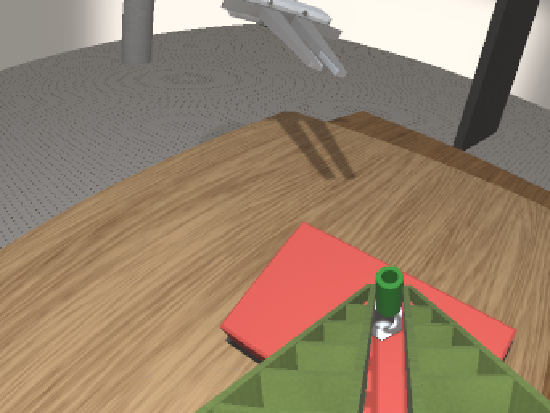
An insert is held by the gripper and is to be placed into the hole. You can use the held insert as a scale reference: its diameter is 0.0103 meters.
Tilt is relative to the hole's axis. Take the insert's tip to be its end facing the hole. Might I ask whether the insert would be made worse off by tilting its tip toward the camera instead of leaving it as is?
Yes
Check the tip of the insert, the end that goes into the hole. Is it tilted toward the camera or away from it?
Toward the camera
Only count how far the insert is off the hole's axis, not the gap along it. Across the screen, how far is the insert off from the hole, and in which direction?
2.8 mm to the right
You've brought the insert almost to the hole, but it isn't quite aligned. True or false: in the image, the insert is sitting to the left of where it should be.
False
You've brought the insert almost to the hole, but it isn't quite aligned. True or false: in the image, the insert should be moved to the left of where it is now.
True
